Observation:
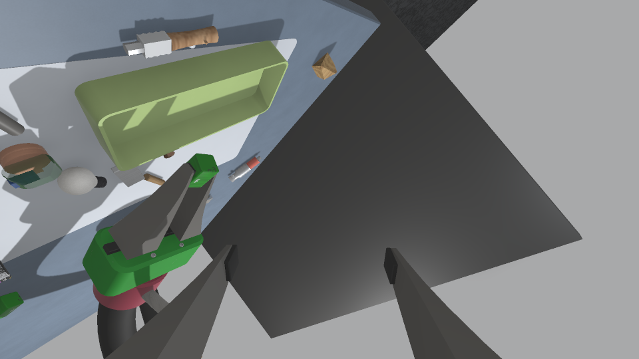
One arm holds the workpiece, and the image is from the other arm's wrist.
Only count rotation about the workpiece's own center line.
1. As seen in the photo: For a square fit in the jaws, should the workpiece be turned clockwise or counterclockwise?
Counterclockwise

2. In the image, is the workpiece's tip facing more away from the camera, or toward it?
Toward

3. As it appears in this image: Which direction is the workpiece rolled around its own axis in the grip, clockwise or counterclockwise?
Clockwise
